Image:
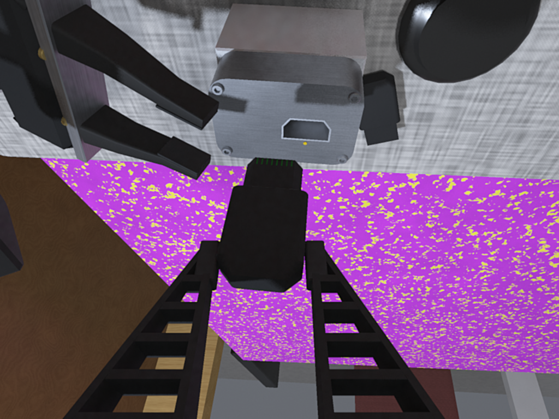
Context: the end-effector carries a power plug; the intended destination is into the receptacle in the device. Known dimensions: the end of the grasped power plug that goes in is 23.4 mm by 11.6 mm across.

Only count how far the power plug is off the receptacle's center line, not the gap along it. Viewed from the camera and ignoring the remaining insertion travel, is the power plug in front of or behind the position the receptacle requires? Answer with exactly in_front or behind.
in_front
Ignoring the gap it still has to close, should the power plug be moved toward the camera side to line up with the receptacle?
No
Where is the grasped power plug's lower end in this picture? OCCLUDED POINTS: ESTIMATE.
(275, 168)
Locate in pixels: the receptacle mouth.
(306, 130)
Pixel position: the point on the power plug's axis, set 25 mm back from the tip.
(268, 215)
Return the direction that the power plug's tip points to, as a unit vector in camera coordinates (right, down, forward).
[0.10, -0.79, 0.61]
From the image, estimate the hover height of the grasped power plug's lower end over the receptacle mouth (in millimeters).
42.9
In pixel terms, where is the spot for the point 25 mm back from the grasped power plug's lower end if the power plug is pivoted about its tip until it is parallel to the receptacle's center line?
(268, 215)
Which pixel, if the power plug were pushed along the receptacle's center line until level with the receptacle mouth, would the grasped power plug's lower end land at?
(284, 105)
